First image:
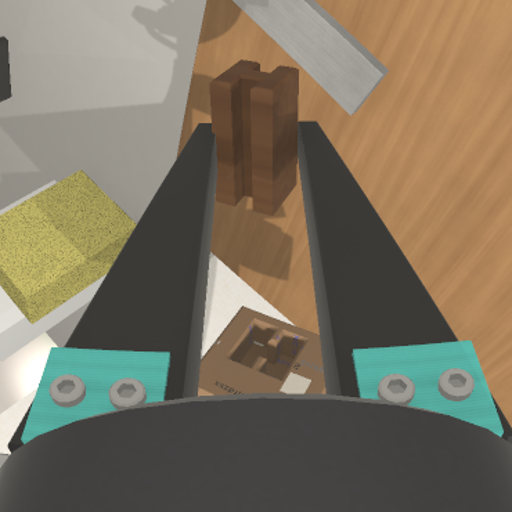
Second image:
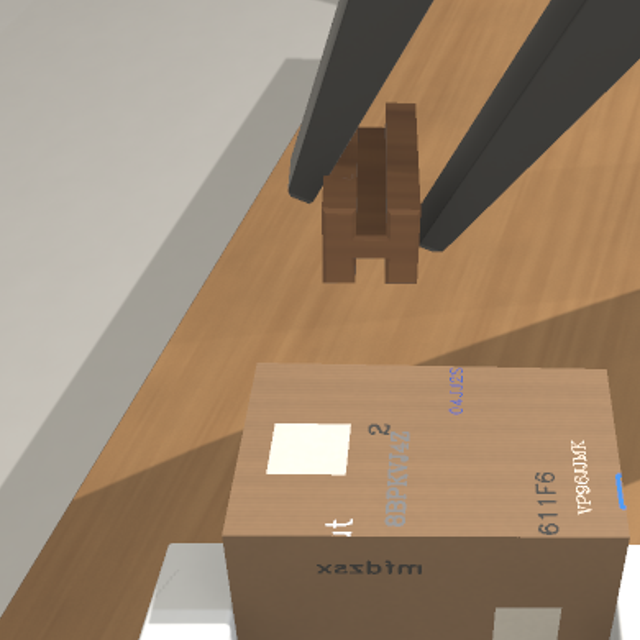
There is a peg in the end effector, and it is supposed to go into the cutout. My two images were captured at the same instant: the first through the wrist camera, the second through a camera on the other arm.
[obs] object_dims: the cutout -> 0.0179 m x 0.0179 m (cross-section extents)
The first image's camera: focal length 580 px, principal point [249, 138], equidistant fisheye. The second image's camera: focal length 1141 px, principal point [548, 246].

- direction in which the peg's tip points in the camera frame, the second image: [0.12, 0.63, -0.77]

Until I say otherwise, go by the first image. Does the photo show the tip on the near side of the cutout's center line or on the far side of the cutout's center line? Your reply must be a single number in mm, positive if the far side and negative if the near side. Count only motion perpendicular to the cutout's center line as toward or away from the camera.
+5.7

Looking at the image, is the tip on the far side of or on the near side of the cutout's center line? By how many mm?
5.7 mm to the far side
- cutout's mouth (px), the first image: [267, 348]

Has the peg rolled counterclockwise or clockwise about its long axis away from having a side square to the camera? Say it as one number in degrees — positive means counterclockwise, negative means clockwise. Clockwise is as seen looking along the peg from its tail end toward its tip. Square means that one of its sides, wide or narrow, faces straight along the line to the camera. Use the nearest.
-25
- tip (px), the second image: [370, 249]
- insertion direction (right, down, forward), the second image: [0.06, 0.62, -0.78]
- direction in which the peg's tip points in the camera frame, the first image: [0.02, 0.88, 0.47]

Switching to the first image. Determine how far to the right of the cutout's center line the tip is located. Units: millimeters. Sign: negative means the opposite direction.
-6.0

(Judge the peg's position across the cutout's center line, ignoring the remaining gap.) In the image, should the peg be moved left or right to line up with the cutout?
Right
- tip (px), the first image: [257, 194]
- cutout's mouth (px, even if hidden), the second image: [404, 500]

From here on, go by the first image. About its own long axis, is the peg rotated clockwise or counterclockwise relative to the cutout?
counterclockwise

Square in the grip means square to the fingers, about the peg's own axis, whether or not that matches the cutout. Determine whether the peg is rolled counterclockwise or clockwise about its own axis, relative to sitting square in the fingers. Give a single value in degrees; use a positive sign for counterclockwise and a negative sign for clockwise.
-25
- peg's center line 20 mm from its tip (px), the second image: [371, 179]
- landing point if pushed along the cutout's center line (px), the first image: [249, 333]

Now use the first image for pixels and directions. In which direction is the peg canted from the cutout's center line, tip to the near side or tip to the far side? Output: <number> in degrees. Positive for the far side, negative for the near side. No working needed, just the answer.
-1
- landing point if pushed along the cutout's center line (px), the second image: [343, 514]
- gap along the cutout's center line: 54.9 mm
